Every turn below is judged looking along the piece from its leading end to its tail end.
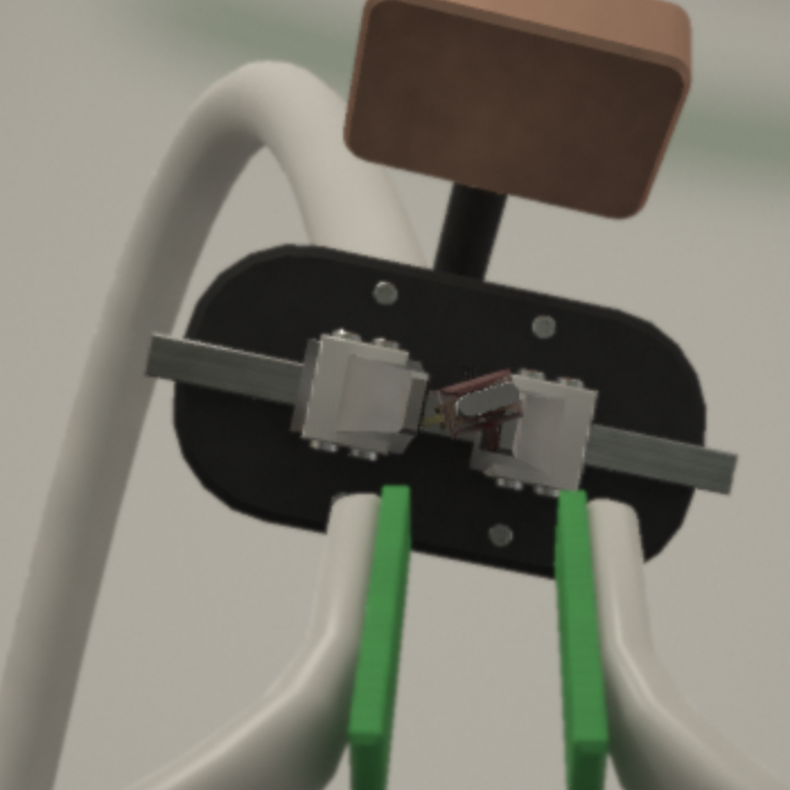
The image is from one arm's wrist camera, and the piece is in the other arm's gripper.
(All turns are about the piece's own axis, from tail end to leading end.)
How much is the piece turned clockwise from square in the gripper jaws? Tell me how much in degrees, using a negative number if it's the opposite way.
-29
